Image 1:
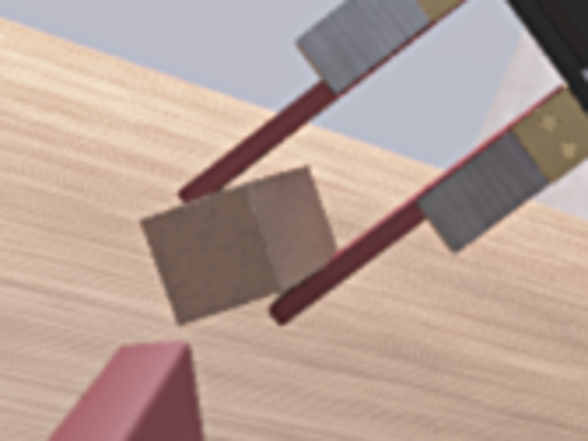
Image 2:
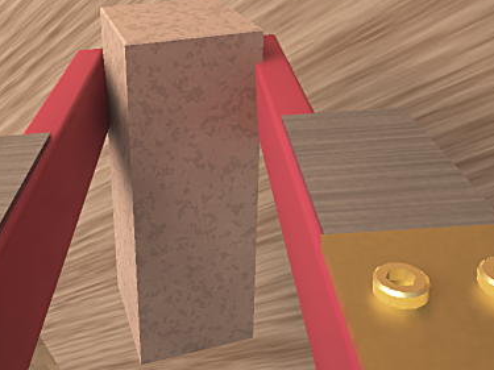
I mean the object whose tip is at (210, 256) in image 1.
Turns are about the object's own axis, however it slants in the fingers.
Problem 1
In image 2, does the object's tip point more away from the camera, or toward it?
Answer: Away

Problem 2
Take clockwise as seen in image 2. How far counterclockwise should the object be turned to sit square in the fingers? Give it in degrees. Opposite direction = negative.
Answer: -18

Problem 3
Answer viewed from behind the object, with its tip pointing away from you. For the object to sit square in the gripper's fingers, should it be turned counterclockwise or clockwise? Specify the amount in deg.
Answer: Clockwise, 18 deg

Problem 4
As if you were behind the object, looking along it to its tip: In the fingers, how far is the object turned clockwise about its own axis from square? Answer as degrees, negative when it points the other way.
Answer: -18

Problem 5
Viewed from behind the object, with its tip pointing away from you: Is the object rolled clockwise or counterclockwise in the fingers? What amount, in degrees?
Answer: Counterclockwise, 18 deg
